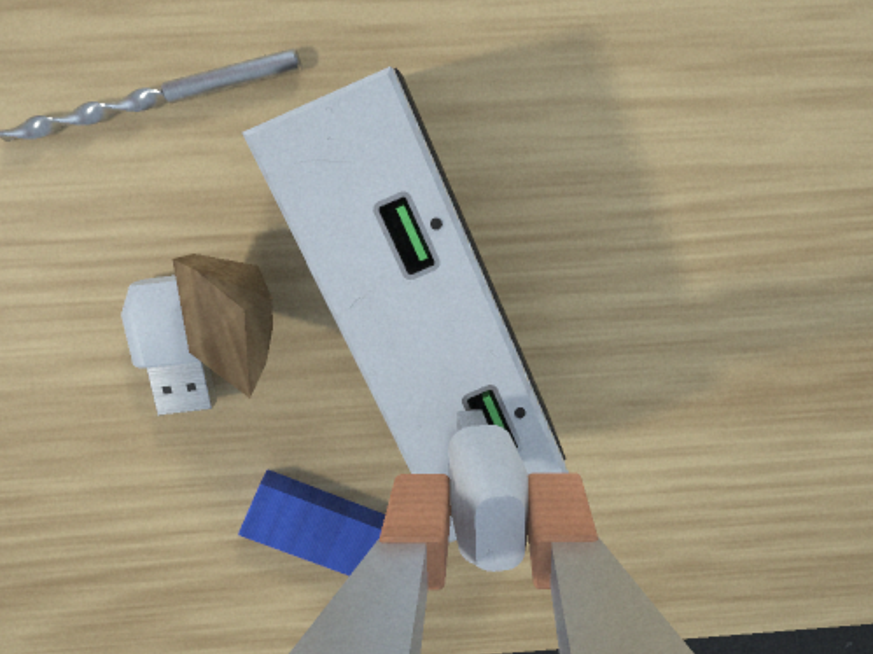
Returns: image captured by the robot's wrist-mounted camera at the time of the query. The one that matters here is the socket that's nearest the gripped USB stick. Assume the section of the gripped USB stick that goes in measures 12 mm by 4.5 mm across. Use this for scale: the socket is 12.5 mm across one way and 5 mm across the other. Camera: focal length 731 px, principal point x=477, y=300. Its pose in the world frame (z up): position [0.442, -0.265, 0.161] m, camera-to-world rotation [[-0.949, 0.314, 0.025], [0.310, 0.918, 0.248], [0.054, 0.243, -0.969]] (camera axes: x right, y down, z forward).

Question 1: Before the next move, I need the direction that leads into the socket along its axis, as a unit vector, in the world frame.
[0.00, 0.00, -1.00]
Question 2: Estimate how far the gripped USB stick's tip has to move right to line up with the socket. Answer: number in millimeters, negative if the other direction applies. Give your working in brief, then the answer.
Leading end at x=469, y=441, socket at x=492, y=423
Gap along the axis ≈ 2.3 mm
Pushed straight in, it lands at x=469, y=436
Its miss has a component of 24.7 px left
Scale that way ≈ 5.6 px/mm
Offset = 24.7 / 5.6 = 4.4 mm
Final answer: 4.4
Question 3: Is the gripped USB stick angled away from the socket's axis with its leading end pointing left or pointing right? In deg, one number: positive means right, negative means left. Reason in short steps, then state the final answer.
Leading end at x=469, y=441
20 mm back along its center line: x=488, y=498
If it were straight, that would be at x=475, y=499
The difference has a component of 12.8 px right
At about 6.69 px/mm, that's 12.8 / 6.69 = 1.9 mm
Its back end leans asin(1.9 / 20) = 5° that way, so its leading end points left
Final answer: -5
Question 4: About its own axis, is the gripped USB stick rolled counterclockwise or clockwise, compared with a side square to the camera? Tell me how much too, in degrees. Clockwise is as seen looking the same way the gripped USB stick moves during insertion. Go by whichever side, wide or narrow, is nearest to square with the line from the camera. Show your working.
Across its leading end, its midline runs from x=457, y=442 to x=482, y=440
Square to the camera, that would run from x=457, y=445 to x=482, y=437
So it's rolled about 16° clockwise
Final answer: 16° clockwise
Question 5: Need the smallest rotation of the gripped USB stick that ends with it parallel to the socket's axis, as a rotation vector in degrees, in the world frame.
[2, 5, 0]
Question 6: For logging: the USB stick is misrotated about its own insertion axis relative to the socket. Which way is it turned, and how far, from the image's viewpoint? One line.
clockwise 22 degrees
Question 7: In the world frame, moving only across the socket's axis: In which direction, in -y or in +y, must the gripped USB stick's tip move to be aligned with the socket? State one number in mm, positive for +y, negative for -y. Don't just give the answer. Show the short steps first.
Move right ≈ 4.4 mm, along [-0.98, 0.18, 0.00]
Move away from the camera ≈ -1.7 mm, along [0.18, 0.98, 0.00]
y: 4.4 × 0.18 + -1.7 × 0.98 = -0.9 mm
Final answer: -0.9
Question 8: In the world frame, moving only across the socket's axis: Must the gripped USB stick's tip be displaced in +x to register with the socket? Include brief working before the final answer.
Move right ≈ 4.4 mm, along [-0.98, 0.18, 0.00]
Move away from the camera ≈ -1.7 mm, along [0.18, 0.98, 0.00]
x: 4.4 × -0.98 + -1.7 × 0.18 = -4.6 mm
Final answer: no
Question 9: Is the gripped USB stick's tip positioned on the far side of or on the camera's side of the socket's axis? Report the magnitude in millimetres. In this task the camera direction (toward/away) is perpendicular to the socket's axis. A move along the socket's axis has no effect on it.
1.7 mm to the far side
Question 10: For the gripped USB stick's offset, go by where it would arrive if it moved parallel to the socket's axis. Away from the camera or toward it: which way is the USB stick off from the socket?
away
